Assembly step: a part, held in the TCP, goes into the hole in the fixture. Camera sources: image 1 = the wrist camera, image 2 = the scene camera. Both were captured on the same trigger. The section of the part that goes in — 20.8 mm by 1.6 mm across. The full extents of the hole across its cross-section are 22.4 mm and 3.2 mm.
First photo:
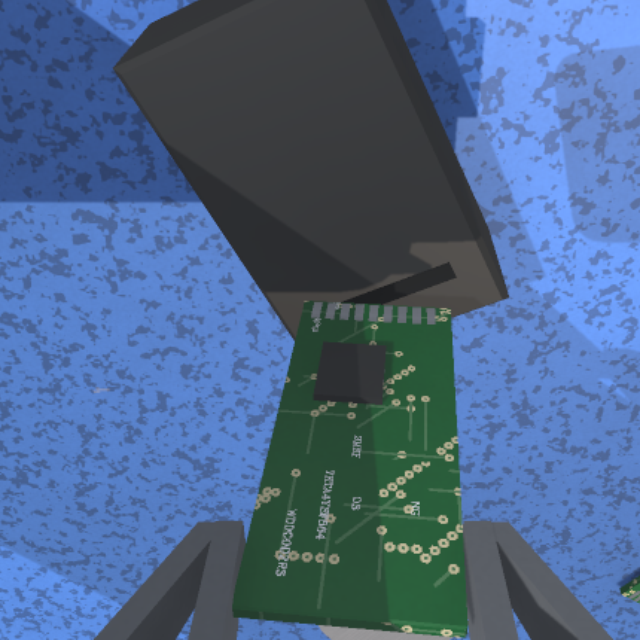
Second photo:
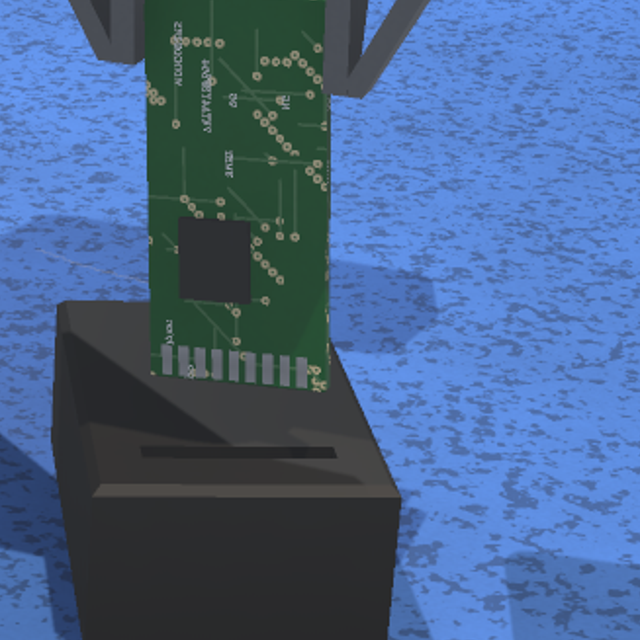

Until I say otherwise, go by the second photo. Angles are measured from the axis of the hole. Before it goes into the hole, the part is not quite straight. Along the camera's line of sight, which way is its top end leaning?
Away from the camera
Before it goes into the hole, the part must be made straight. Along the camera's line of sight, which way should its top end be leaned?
Toward the camera
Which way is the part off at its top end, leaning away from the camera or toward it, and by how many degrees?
Away from the camera, 3°
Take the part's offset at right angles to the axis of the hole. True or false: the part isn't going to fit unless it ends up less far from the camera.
True
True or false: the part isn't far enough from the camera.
False
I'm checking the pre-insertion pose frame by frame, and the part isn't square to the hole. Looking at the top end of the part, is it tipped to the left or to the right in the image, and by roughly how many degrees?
To the left, about 4°
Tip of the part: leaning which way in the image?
Right
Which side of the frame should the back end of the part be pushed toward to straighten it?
Right
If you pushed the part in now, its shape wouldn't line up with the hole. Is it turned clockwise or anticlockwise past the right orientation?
It's turned clockwise past it.
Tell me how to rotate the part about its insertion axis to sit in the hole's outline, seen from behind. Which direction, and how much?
Counterclockwise, 25 degrees
